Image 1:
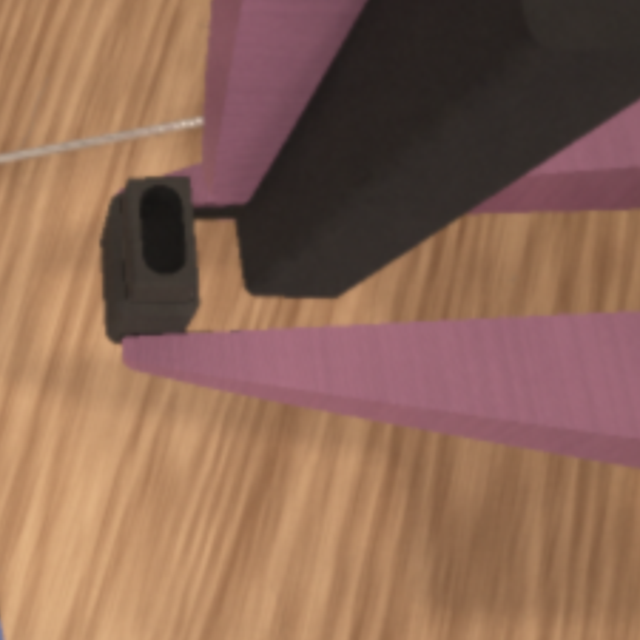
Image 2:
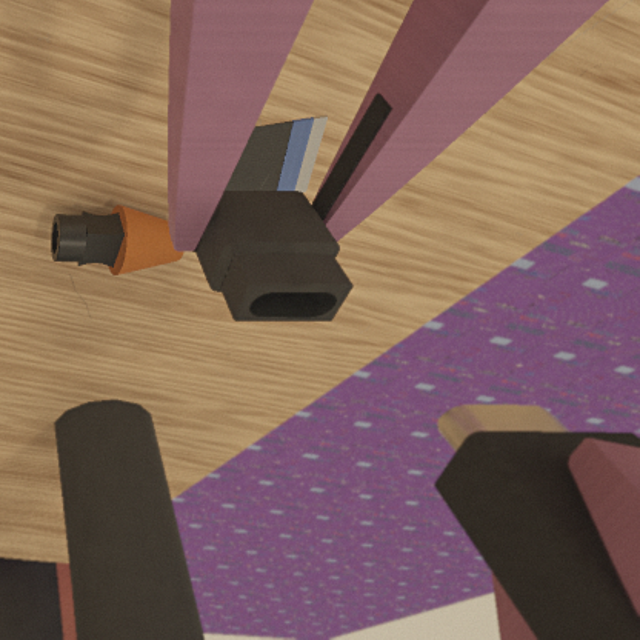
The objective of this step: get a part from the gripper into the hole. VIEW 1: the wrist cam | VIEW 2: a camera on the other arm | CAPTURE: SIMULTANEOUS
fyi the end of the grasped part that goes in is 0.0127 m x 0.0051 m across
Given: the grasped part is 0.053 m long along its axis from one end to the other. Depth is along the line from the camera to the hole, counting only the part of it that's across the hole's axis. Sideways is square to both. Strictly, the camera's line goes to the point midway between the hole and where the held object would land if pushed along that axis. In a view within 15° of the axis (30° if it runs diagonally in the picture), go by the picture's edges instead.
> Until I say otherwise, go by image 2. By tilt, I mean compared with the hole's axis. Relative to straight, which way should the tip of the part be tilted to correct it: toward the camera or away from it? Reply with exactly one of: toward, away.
toward
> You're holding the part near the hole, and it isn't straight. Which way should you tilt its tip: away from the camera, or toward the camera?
toward
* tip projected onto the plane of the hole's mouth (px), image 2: [387, 278]
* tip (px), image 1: [259, 243]
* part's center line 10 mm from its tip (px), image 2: [557, 492]
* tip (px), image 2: [490, 418]
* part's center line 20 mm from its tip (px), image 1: [345, 158]
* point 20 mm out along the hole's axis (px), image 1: [188, 163]
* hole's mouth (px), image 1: [162, 229]
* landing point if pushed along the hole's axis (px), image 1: [215, 312]
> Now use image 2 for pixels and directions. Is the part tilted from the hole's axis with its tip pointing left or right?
left
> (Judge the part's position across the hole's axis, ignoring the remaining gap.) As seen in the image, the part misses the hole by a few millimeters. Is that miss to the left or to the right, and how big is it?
To the right, 13.0 mm
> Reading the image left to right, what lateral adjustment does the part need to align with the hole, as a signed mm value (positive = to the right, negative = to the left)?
-13.0 mm
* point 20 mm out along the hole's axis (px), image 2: [351, 415]
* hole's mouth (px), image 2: [292, 305]
